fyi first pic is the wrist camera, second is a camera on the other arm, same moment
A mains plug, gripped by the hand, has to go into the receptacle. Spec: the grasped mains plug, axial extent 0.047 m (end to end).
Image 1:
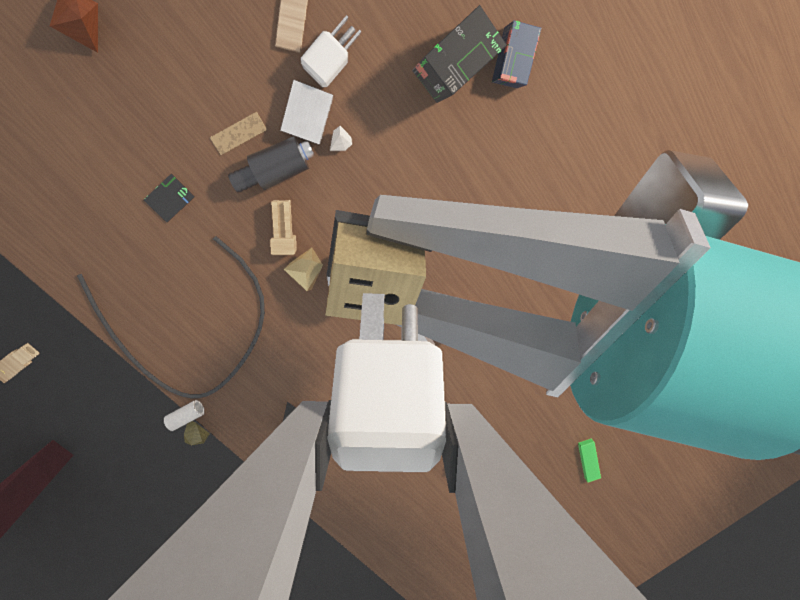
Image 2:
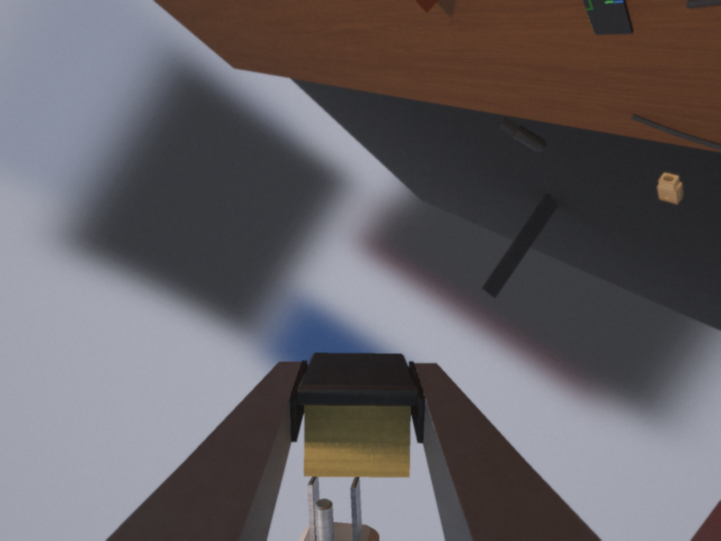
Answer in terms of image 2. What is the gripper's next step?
Tilt the mains plug's back end 3 degrees to the left, pivoting on its leading end. Turn it 11 degrees clockwise, as seen from its back end. Move the mains plug 7.8 mm to the right and 4.1 mm away from the viewer. Then push it straight in.
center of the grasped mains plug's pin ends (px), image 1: (390, 307)
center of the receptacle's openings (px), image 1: (373, 297)
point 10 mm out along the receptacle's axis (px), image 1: (372, 321)
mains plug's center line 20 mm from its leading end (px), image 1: (389, 364)
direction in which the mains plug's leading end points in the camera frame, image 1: [0.01, -0.80, 0.60]
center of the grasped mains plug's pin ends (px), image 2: (329, 489)
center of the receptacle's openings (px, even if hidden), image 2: (357, 448)
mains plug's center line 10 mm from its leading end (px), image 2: (330, 523)
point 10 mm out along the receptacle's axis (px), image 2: (356, 482)
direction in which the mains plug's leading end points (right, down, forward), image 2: [-0.04, -1.00, -0.07]
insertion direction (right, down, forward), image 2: [0.01, -1.00, -0.06]
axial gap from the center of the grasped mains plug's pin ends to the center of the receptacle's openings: 9.7 mm
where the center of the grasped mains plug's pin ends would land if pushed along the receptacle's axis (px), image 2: (329, 456)
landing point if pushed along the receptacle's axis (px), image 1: (390, 283)
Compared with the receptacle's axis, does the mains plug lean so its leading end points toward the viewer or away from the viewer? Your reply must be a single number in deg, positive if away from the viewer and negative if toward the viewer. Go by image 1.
-3
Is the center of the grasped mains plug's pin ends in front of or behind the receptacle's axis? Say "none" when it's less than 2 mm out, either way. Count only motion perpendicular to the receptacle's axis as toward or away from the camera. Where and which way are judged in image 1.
in front
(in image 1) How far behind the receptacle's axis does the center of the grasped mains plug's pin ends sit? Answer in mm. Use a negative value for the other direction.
-6.8
